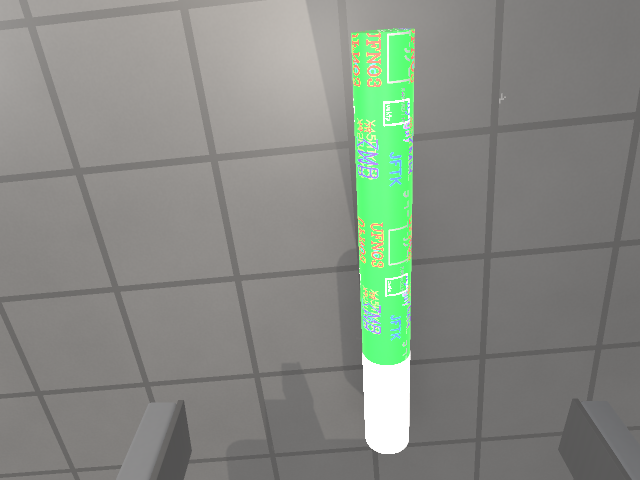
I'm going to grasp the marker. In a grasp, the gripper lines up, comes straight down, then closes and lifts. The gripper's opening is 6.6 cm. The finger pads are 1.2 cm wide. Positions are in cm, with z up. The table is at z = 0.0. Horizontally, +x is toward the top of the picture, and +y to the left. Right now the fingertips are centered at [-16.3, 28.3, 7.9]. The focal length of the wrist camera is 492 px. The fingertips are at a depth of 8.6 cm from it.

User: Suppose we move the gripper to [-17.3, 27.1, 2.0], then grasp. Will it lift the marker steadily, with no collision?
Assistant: No.
